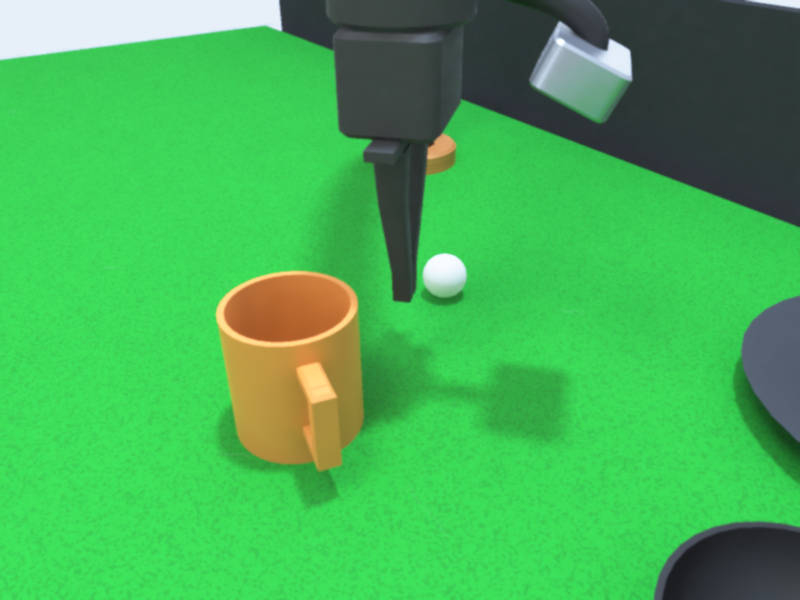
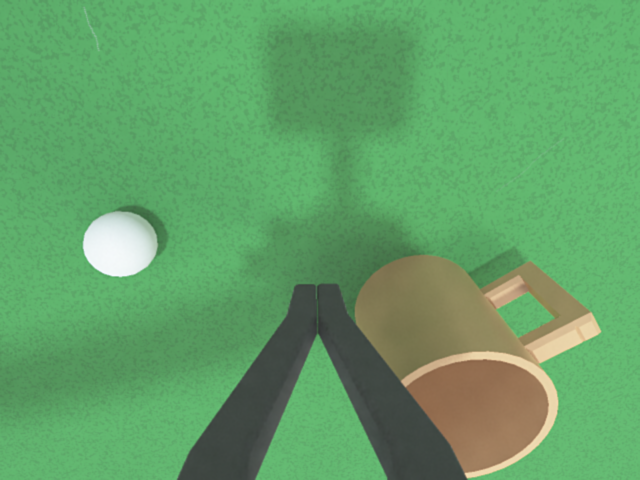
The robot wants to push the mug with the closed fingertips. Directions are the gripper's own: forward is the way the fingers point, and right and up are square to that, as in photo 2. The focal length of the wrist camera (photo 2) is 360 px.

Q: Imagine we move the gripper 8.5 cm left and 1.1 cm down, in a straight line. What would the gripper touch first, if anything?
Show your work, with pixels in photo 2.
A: Path of the gripper's tip: (316, 295) to (109, 322)
Height above the table: 5.6 cm to 5.6 cm
Nothing is in the way.
Answer: Nothing
